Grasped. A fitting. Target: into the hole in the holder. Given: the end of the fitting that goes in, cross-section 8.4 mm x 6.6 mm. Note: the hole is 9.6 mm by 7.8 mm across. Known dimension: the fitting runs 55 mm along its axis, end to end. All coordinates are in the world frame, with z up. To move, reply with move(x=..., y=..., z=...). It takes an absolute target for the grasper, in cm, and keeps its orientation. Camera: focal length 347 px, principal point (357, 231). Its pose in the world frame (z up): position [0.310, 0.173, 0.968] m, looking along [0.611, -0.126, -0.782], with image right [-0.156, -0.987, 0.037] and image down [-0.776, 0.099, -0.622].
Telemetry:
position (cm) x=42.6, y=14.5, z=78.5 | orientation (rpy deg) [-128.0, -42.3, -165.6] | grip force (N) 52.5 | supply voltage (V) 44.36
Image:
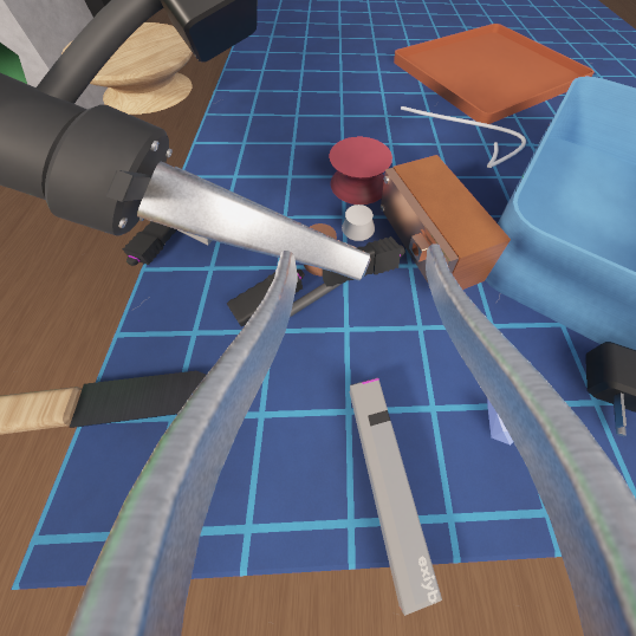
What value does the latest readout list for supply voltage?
44.36 V
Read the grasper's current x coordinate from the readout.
42.6 cm
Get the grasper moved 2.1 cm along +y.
move(x=42.6, y=16.6, z=78.5)
